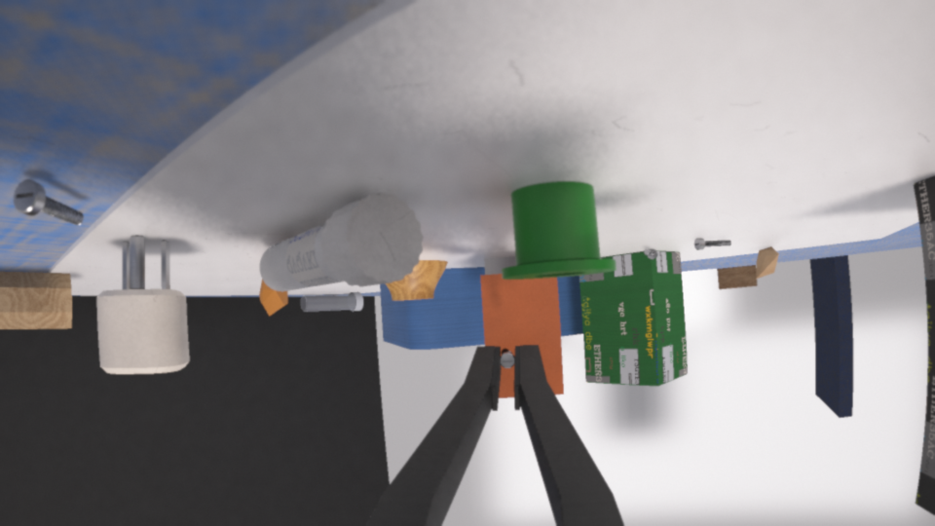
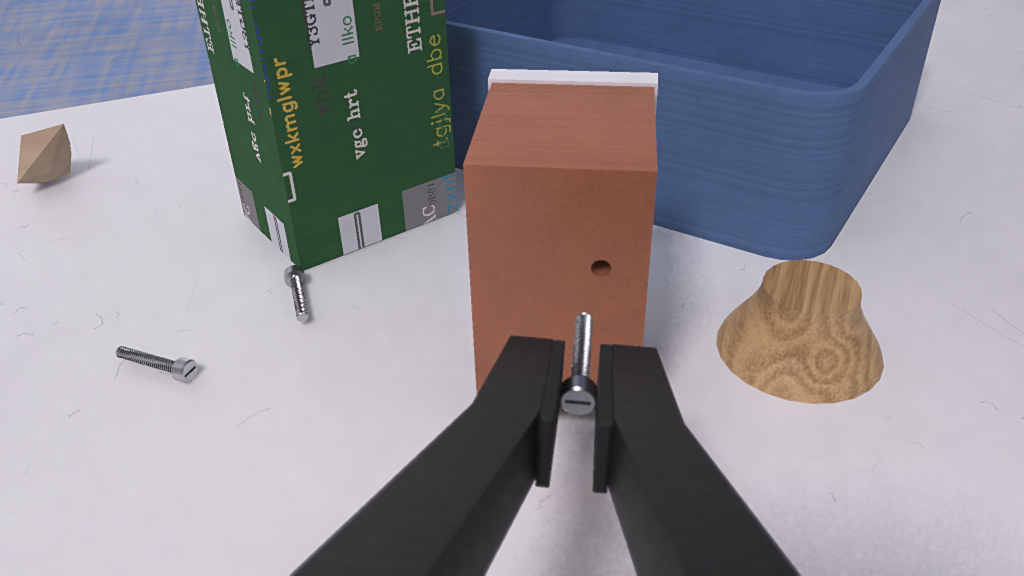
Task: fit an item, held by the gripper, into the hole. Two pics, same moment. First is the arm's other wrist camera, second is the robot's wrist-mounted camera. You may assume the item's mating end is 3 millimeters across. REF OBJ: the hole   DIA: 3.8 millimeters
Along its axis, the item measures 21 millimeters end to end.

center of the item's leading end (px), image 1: (509, 354)
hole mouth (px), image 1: (505, 352)
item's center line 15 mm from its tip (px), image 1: (508, 358)
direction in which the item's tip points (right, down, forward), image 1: [0.12, 0.08, 0.99]
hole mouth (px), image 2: (601, 268)
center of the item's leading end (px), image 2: (584, 319)
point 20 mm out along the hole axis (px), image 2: (597, 335)
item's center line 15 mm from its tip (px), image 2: (580, 376)
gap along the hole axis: 14.9 mm
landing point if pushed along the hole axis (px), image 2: (588, 270)
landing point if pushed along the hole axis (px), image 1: (510, 351)
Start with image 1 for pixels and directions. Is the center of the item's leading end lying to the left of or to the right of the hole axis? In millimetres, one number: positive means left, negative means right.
-2.2
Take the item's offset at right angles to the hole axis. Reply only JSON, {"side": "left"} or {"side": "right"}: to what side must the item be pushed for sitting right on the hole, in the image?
{"side": "left"}
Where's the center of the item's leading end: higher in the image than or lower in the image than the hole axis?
higher
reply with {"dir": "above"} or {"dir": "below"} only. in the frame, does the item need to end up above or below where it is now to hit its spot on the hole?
{"dir": "below"}
